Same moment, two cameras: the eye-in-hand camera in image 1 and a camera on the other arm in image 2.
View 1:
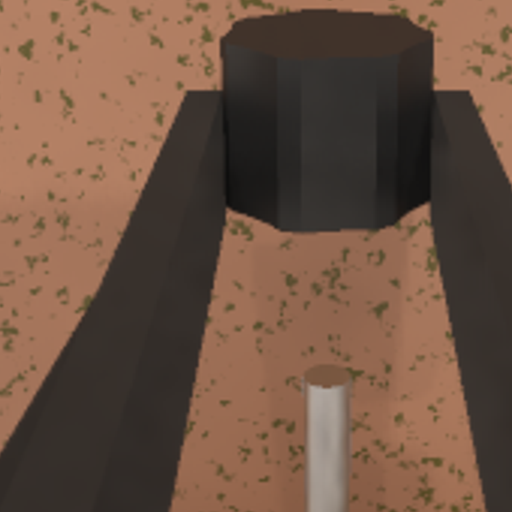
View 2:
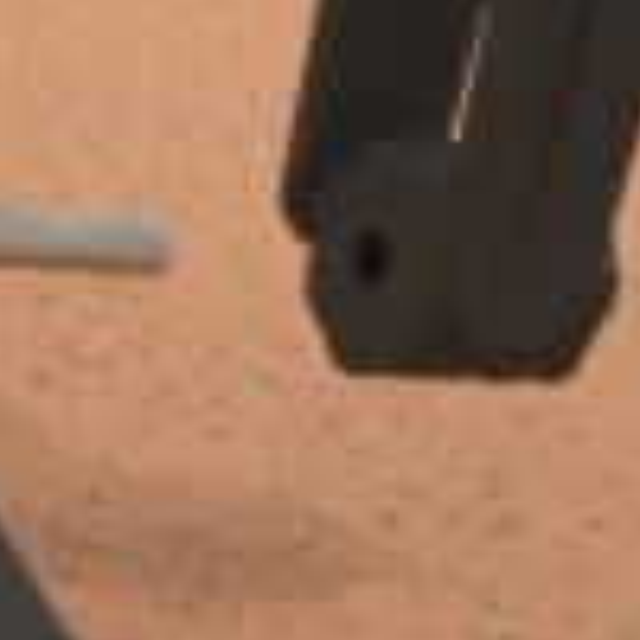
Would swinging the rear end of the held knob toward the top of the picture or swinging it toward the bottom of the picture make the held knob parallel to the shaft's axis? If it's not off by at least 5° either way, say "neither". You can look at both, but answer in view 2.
neither
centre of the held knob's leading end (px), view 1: [326, 195]
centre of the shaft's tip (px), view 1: [326, 375]
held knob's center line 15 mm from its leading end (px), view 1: [326, 76]
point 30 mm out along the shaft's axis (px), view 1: [326, 151]
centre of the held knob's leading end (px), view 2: [370, 259]
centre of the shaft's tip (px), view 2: [157, 246]
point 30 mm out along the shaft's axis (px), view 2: [418, 262]
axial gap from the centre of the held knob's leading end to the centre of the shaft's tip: 2.4 cm
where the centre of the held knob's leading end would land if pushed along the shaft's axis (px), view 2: [157, 246]
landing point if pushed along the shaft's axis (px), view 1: [326, 375]
